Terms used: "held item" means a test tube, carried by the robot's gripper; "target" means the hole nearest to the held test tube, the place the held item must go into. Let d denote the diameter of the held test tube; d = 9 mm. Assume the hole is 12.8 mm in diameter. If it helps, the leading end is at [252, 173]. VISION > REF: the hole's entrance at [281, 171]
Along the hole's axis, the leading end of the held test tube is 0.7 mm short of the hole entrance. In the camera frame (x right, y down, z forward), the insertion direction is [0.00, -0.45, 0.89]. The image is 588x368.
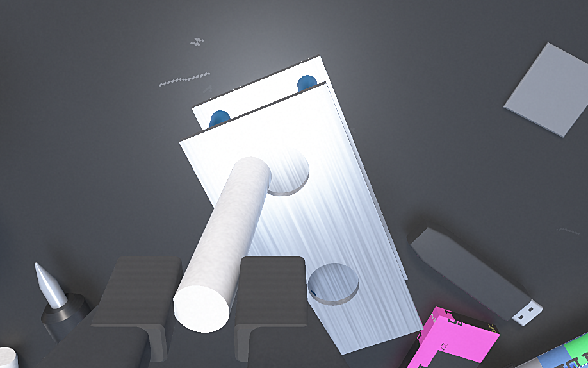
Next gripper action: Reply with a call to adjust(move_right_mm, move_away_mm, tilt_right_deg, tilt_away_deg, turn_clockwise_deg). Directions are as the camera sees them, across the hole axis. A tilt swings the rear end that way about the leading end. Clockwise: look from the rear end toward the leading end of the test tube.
adjust(6.4, -0.4, 7, -1, 0)
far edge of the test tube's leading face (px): [251, 189]
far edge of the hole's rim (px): [279, 196]
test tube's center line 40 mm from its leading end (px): [212, 277]
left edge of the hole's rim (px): [252, 170]
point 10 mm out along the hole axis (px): [281, 192]
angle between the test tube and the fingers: 7.3°
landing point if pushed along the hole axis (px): [252, 171]
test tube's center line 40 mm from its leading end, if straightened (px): [243, 277]
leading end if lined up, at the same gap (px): [281, 172]
